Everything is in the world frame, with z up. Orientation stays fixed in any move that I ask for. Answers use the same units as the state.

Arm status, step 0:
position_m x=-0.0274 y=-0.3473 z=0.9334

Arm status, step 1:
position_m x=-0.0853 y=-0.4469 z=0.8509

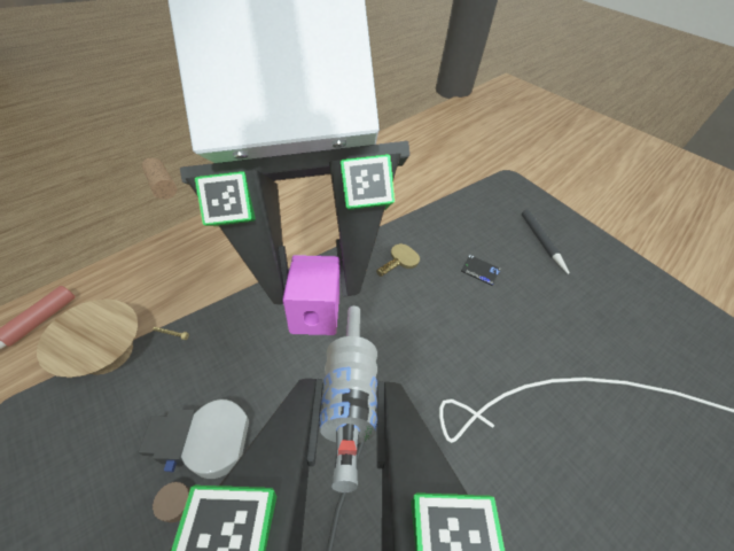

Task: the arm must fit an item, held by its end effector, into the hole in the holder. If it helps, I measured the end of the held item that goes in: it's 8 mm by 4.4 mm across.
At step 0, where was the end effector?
x=-0.0274 y=-0.3473 z=0.9334

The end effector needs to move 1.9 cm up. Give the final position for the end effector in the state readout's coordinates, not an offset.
x=-0.0853 y=-0.4469 z=0.8699
